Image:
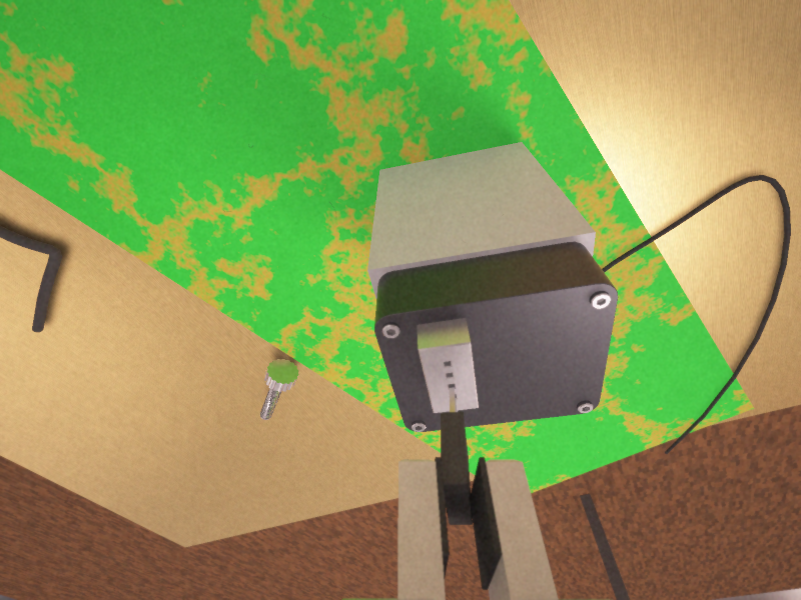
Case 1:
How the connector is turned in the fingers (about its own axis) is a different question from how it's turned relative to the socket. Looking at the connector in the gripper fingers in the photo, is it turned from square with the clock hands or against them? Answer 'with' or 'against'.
against

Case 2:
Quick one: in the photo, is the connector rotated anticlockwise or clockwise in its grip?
It's rotated anticlockwise in its grip.

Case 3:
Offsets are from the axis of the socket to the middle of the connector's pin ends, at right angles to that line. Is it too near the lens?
No

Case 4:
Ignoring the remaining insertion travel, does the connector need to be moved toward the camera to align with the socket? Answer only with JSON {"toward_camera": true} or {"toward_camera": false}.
{"toward_camera": true}

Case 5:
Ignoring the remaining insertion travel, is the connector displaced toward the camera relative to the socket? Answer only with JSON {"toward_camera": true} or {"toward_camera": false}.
{"toward_camera": false}

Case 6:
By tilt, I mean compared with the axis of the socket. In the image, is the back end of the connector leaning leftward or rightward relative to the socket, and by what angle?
Leftward, 4°

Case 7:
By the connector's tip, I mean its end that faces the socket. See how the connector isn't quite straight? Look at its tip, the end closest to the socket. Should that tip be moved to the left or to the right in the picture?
Left

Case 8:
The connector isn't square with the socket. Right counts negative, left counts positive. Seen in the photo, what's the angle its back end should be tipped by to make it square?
-4°
